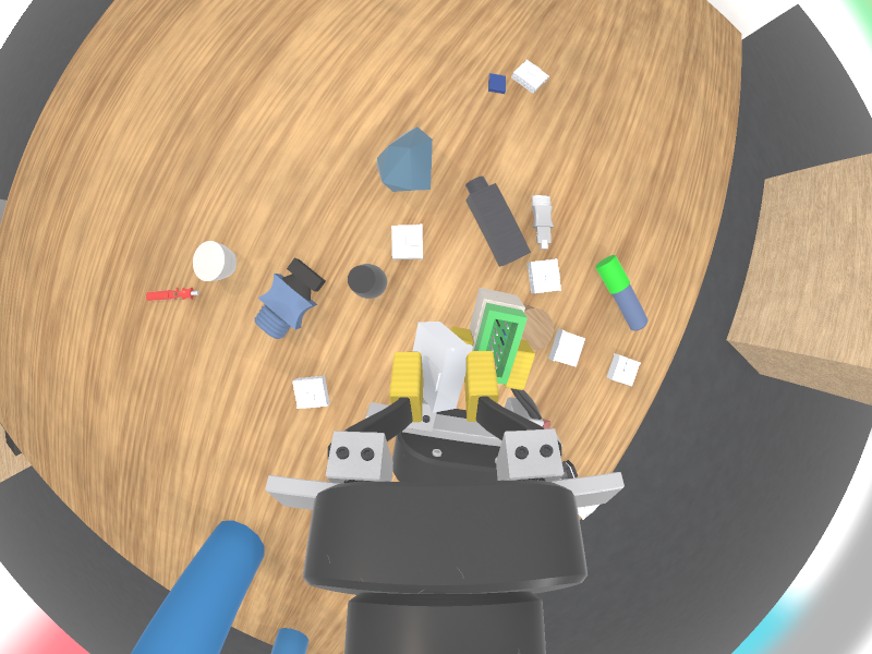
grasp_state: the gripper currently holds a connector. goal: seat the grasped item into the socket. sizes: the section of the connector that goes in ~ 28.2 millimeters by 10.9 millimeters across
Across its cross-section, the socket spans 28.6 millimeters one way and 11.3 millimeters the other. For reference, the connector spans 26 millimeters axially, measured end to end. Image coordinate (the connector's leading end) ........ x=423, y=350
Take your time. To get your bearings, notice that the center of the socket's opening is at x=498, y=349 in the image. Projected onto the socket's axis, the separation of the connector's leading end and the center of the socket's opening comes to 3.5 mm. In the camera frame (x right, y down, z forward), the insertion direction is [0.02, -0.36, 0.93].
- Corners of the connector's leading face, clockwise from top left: x=417, y=321, x=439, y=321, x=427, y=375, x=407, y=377
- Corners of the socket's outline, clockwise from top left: x=494, y=318, x=518, y=323, x=501, y=377, x=479, y=373
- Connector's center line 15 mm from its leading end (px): x=439, y=367
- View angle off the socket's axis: 27°
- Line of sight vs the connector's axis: 41°
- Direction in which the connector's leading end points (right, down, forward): [-0.48, -0.42, 0.77]
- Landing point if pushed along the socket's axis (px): x=423, y=346

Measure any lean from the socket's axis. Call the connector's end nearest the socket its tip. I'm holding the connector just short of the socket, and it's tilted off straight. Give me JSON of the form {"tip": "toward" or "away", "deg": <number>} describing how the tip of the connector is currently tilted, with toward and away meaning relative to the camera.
{"tip": "toward", "deg": 12}

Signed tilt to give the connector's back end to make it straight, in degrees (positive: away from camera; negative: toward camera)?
-12°

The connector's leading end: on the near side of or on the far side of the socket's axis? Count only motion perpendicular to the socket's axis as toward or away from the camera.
Near side

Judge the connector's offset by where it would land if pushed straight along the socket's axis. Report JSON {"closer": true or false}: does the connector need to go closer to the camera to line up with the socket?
{"closer": false}

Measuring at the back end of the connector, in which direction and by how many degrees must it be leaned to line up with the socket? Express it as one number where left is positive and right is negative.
+28°

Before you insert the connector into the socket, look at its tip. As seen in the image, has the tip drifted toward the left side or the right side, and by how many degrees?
The left side, 28 degrees

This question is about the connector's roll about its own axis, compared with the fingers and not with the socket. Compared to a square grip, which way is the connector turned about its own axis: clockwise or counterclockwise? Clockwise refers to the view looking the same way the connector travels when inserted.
Clockwise
